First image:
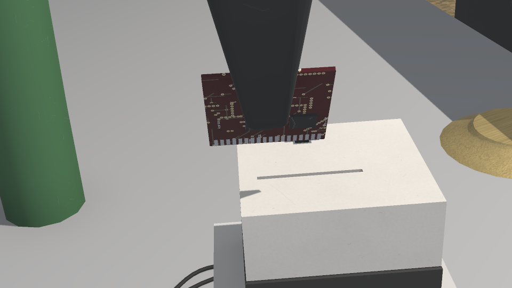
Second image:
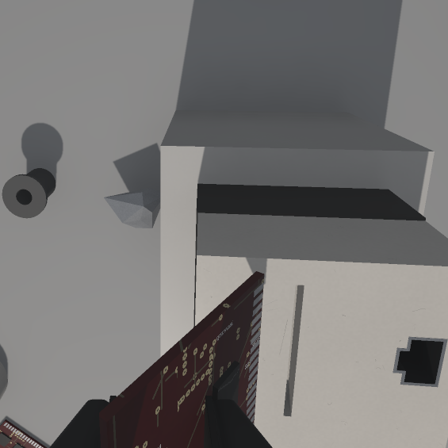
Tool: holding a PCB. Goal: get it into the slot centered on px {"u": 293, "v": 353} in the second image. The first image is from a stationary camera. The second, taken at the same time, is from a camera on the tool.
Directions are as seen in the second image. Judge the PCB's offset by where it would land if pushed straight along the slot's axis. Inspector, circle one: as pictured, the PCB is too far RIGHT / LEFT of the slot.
Left
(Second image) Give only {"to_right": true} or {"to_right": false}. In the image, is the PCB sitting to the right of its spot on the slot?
{"to_right": false}
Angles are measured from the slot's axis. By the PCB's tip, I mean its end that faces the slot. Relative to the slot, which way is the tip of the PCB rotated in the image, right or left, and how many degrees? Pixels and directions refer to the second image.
Right, 32 degrees
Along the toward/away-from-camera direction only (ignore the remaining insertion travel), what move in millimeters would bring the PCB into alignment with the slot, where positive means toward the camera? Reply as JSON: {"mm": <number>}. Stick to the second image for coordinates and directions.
{"mm": -18.2}
